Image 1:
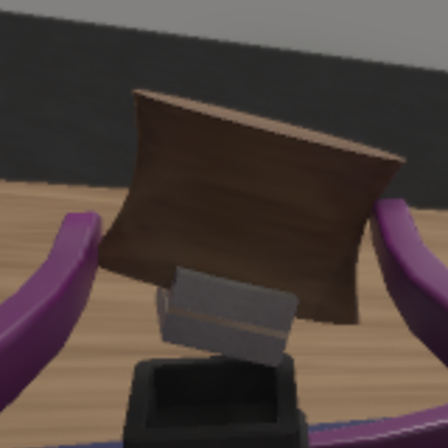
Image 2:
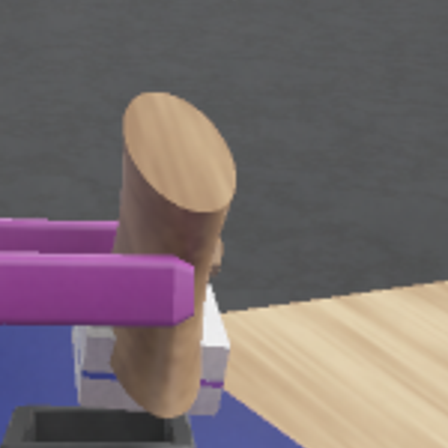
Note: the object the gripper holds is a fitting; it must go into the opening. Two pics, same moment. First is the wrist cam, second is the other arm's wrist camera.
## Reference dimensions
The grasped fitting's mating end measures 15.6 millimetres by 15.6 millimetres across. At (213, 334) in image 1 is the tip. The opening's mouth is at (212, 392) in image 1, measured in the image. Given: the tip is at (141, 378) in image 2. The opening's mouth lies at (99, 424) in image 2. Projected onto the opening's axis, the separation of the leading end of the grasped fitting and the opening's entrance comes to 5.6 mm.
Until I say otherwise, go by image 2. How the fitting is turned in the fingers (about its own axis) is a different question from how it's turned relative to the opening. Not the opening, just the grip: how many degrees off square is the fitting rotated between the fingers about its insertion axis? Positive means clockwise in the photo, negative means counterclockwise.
-7°
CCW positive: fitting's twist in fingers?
+7°
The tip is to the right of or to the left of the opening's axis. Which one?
right
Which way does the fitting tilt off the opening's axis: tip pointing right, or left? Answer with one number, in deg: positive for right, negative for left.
-7
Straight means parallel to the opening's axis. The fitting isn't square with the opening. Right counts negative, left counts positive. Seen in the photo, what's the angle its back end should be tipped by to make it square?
7°
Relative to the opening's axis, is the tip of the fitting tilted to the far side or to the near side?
far side
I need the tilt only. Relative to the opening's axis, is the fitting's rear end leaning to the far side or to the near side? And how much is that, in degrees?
18 deg to the near side
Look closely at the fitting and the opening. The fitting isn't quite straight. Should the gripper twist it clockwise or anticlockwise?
clockwise
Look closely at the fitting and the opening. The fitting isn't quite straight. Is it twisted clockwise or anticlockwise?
anticlockwise
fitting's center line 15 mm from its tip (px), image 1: (244, 224)
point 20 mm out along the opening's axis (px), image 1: (206, 243)
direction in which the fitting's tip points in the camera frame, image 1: [-0.27, 0.96, 0.04]
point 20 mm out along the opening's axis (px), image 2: (99, 253)
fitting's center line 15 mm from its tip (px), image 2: (159, 260)
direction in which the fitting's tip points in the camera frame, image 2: [-0.13, 0.89, 0.44]
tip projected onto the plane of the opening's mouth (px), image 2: (140, 425)
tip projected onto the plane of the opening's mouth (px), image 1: (215, 374)
